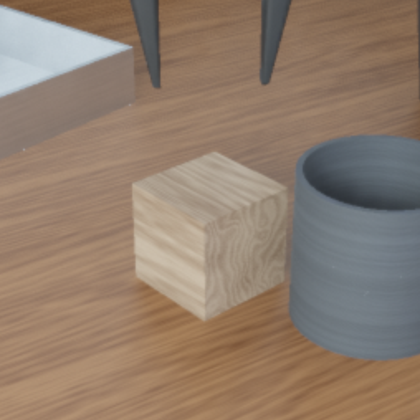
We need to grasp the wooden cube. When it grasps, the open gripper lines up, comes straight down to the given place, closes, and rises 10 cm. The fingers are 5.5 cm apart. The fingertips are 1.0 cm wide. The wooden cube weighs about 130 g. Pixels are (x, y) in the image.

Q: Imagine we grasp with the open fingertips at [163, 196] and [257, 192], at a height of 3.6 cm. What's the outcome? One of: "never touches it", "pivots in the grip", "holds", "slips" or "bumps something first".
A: slips
